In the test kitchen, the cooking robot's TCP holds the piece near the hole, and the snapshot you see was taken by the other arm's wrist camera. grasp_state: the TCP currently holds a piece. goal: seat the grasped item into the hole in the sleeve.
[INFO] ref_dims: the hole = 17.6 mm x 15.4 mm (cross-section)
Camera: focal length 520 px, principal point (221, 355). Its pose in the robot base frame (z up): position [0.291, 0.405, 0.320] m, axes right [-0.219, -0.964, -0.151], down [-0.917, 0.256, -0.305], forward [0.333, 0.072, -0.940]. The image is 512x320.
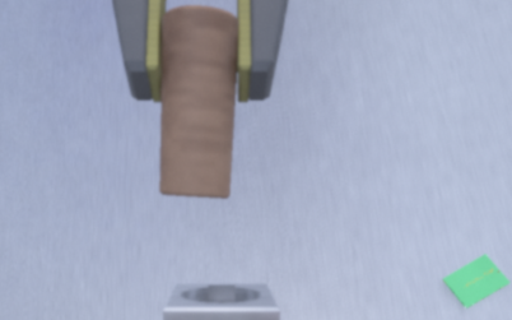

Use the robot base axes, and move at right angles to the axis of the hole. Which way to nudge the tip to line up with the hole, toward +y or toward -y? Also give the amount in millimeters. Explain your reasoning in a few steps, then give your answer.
Move to the right ≈ 4.9 mm, along [-0.20, -0.96, -0.17]
Move further from the camera ≈ -8.6 mm, along [0.60, 0.01, -0.80]
y: 4.9 × -0.96 + -8.6 × 0.01 = -4.8 mm
So: -y, 4.8 mm

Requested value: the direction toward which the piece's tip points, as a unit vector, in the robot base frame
[-0.76, 0.32, -0.56]

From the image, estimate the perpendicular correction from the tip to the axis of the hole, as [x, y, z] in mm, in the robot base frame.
[-6.2, -4.9, 6.0]

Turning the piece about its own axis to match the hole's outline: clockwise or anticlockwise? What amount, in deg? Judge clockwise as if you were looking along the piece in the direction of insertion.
clockwise, 17 deg

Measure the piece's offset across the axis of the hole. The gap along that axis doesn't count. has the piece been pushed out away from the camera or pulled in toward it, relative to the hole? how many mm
pushed out away from the camera, 8.6 mm

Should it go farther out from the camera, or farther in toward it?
Farther in toward the camera, 8.6 mm.

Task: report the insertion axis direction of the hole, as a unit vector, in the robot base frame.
[-0.77, 0.27, -0.58]
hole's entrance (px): (221, 294)
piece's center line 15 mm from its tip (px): (198, 111)
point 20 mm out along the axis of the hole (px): (221, 181)
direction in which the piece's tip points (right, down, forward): [-0.06, 0.95, 0.30]
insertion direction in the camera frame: [0.00, 0.95, 0.31]
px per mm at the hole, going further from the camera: 1.1
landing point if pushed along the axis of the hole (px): (196, 286)
